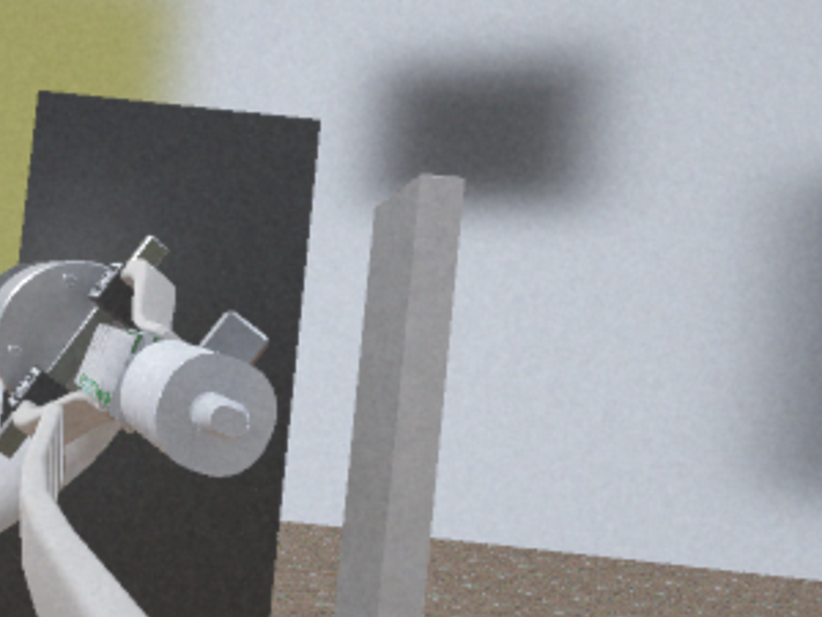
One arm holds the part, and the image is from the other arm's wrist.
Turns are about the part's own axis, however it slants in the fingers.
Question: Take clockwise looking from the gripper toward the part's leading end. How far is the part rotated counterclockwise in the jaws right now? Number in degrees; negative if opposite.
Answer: -15
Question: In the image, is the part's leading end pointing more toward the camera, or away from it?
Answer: Toward
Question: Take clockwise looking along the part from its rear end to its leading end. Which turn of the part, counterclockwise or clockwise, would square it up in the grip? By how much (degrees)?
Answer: Counterclockwise, 15°
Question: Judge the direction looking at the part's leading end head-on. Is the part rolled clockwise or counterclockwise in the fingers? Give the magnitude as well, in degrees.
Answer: Counterclockwise, 15°
